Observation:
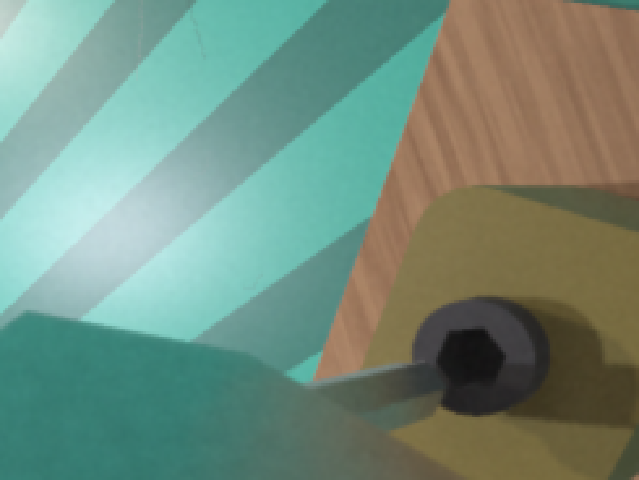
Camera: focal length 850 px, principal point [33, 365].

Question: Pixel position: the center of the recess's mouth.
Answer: [469, 358]
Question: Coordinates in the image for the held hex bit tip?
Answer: [415, 389]
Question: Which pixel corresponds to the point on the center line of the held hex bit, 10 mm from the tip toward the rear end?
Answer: [380, 398]
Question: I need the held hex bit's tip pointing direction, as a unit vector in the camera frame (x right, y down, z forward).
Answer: [0.70, -0.09, 0.70]
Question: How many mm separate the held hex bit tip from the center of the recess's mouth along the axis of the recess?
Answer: 3 mm
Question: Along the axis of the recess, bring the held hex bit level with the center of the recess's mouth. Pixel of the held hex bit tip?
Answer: [425, 385]
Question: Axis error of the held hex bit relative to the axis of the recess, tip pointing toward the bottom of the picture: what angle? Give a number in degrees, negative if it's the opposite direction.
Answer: +1
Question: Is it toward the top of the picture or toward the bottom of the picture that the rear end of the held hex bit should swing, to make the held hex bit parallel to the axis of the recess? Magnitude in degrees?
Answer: down, 1°
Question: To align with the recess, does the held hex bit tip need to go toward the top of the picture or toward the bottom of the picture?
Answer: up
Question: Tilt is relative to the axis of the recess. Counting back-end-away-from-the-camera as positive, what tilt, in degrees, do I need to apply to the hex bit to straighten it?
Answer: 5 degrees
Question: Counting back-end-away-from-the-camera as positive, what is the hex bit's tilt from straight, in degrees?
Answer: -5 degrees
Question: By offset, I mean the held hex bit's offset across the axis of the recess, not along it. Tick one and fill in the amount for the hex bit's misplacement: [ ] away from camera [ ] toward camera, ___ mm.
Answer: Away from camera, 6 mm
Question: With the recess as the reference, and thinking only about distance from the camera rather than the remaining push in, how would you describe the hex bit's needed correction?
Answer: Closer to the camera
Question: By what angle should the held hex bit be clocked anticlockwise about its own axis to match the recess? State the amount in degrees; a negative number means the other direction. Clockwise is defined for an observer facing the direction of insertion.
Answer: +1
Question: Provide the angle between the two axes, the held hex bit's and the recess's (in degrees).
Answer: 5°
